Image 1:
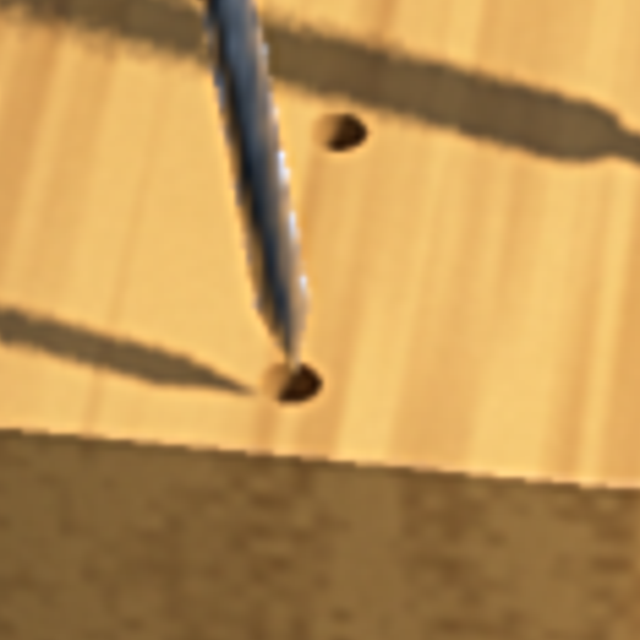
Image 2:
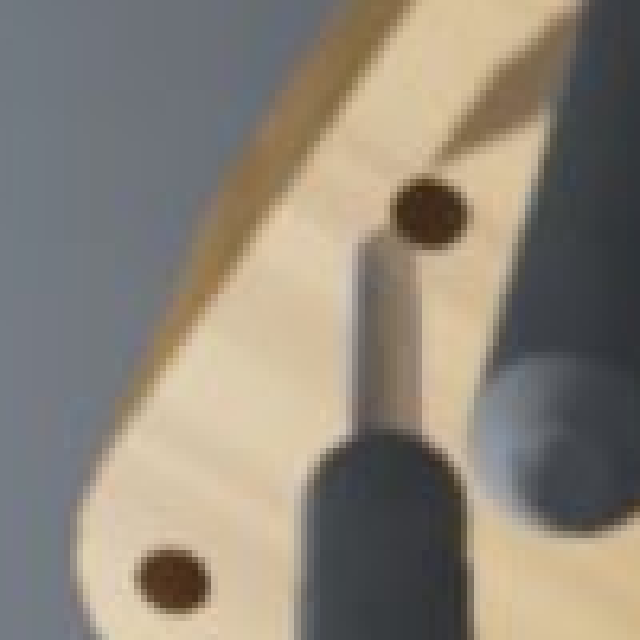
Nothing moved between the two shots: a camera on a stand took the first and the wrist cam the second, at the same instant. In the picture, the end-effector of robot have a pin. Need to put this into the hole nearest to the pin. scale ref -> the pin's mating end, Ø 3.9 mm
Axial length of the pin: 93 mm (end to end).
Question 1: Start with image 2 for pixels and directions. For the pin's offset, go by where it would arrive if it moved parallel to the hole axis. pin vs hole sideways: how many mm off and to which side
2.2 mm, left

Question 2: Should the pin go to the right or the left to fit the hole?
It should go to the right.

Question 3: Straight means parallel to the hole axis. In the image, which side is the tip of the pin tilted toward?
Left

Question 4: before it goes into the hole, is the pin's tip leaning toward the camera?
no

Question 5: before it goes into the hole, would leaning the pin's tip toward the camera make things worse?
no
